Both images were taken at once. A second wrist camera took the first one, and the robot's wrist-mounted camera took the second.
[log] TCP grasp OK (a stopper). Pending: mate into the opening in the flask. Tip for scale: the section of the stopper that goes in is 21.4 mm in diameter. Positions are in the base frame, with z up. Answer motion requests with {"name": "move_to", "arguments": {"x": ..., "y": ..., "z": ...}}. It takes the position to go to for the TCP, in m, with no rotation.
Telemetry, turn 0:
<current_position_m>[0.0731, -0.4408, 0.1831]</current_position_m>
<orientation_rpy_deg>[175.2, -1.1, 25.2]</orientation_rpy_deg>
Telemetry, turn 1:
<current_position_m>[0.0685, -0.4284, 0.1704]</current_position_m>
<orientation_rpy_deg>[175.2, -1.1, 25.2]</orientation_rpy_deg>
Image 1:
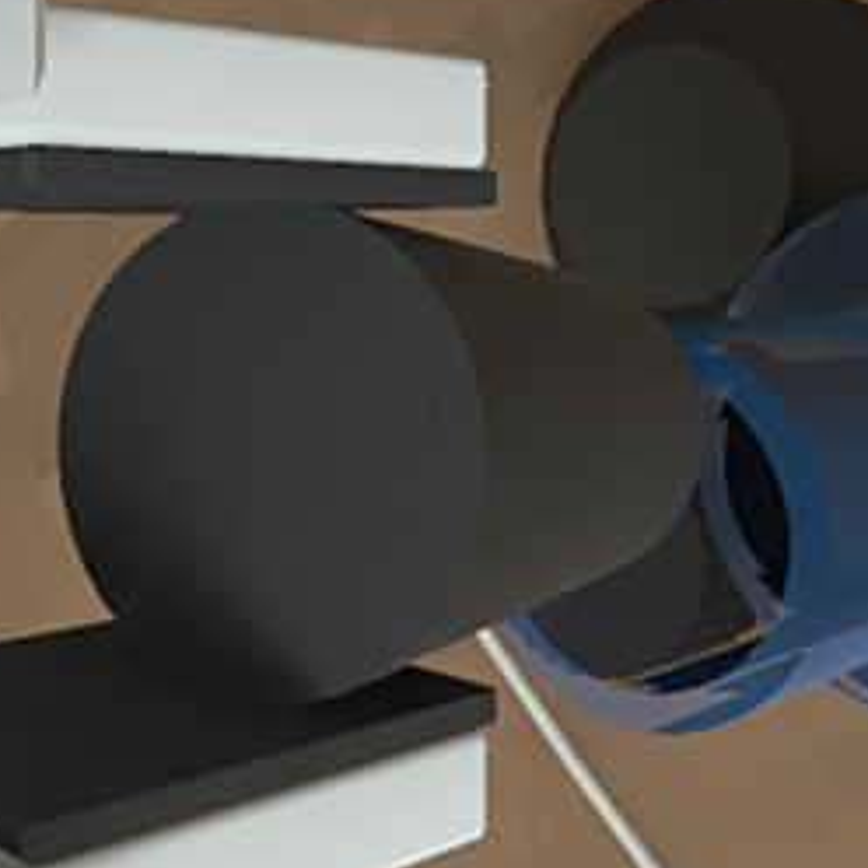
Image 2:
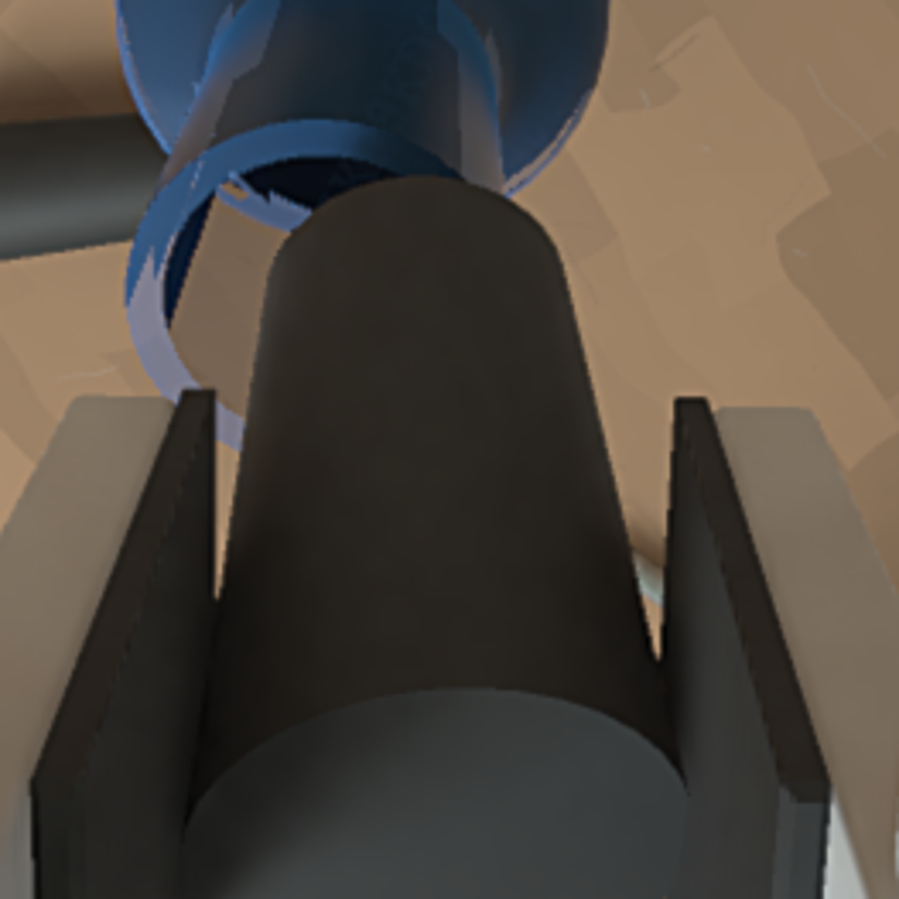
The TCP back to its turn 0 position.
{"name": "move_to", "arguments": {"x": 0.0731, "y": -0.4408, "z": 0.1831}}
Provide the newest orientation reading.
[175.2, -1.1, 25.2]
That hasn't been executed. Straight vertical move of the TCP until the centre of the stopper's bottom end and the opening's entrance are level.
{"name": "move_to", "arguments": {"x": 0.0685, "y": -0.4284, "z": 0.1653}}
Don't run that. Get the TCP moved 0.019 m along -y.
{"name": "move_to", "arguments": {"x": 0.0685, "y": -0.4474, "z": 0.1704}}
